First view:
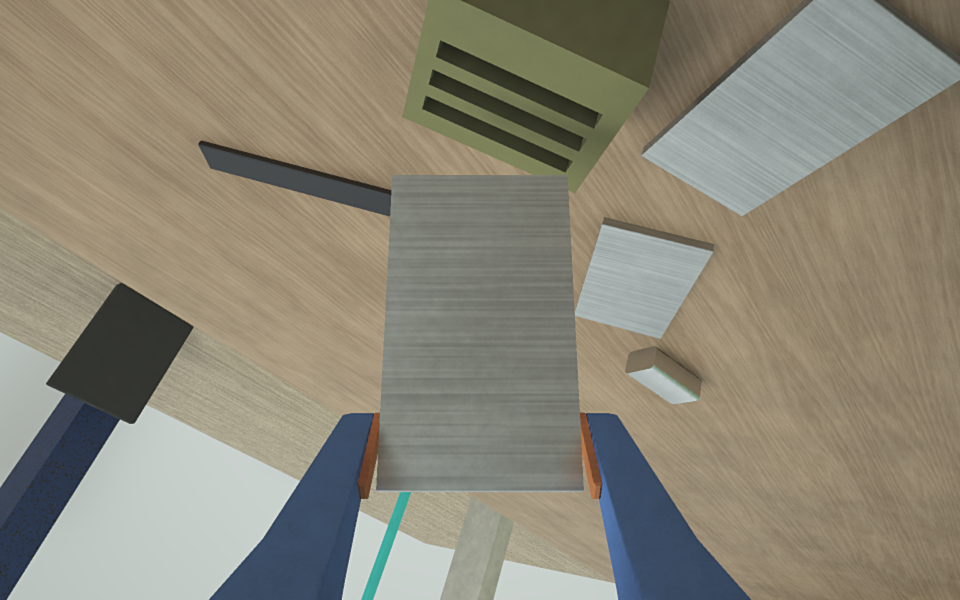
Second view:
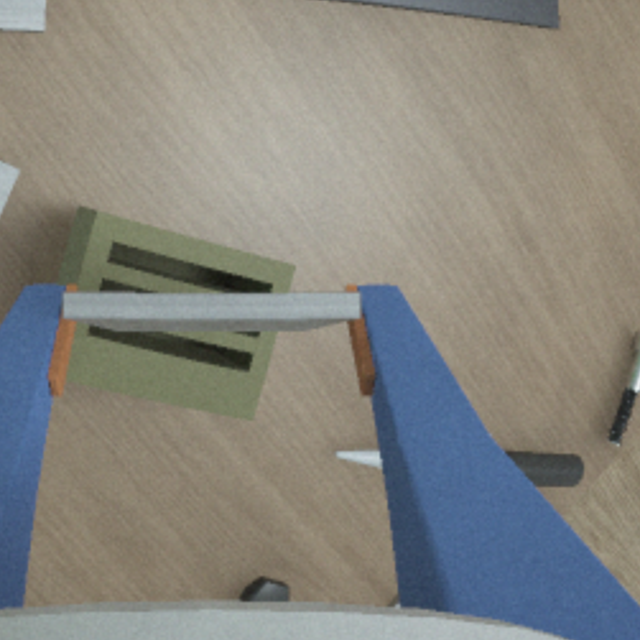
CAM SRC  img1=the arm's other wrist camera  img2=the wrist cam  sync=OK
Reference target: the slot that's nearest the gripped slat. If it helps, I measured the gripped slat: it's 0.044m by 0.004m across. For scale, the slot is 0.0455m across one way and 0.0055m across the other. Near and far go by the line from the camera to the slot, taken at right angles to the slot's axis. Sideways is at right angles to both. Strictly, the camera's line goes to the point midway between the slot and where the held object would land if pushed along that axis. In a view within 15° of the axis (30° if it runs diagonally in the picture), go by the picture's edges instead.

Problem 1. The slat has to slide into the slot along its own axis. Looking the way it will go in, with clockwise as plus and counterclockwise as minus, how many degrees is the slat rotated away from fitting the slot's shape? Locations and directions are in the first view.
-14.3°
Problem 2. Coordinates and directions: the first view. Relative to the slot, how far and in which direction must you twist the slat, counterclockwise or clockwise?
Twist it 14.3° clockwise.
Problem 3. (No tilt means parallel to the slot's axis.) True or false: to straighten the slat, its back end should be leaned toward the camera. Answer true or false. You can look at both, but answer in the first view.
true
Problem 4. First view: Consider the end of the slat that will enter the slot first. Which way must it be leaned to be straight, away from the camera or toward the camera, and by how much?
Away from the camera, 7.8°
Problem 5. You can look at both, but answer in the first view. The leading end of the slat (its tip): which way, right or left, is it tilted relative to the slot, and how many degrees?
Left, 19.2°
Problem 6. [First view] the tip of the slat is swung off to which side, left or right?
left
